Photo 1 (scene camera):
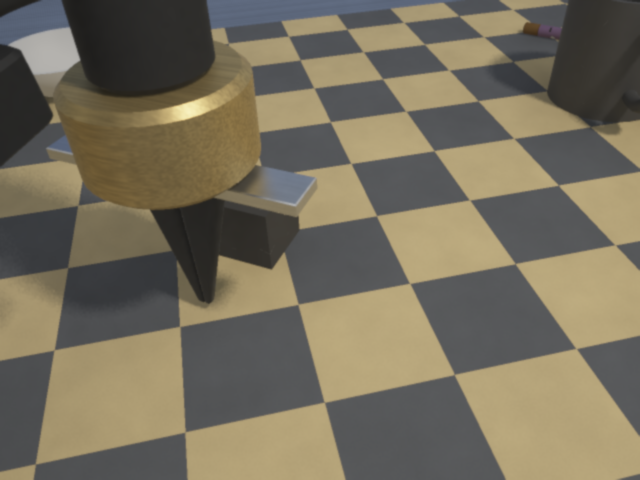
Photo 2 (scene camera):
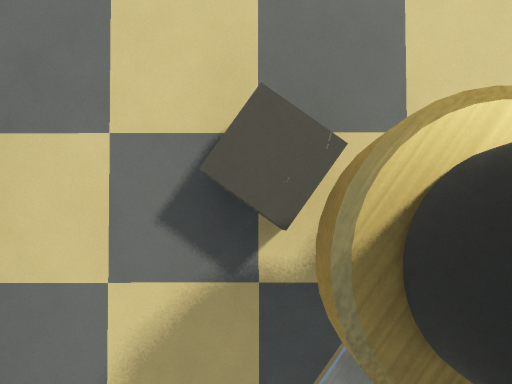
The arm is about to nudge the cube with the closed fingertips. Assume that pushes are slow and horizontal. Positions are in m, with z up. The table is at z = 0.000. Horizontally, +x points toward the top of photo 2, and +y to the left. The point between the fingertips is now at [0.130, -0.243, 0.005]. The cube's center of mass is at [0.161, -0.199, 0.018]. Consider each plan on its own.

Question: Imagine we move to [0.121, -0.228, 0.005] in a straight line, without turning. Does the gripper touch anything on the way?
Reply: No

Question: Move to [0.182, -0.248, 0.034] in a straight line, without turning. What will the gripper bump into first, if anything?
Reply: Nothing

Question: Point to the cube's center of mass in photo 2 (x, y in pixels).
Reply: [272, 161]

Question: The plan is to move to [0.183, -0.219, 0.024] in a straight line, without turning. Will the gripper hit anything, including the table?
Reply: Yes.

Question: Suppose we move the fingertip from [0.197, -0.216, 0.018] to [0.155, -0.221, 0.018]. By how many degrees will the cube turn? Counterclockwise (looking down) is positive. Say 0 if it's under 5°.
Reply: -34

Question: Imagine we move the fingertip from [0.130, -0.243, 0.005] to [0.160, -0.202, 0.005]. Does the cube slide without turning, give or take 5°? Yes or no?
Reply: Yes

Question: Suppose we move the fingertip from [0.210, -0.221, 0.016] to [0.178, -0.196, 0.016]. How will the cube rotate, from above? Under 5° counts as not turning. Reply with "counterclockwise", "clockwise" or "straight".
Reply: counterclockwise

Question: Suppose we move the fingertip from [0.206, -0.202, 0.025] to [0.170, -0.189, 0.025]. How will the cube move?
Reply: It slides, and turns counterclockwise by about 35° (seen from above).

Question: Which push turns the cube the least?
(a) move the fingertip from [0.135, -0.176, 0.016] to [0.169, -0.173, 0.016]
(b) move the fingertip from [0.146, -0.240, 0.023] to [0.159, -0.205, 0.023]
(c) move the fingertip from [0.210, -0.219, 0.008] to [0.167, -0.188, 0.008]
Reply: (b)

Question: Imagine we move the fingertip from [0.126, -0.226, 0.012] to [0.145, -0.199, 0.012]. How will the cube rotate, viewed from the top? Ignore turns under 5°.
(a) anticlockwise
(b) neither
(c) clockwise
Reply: c
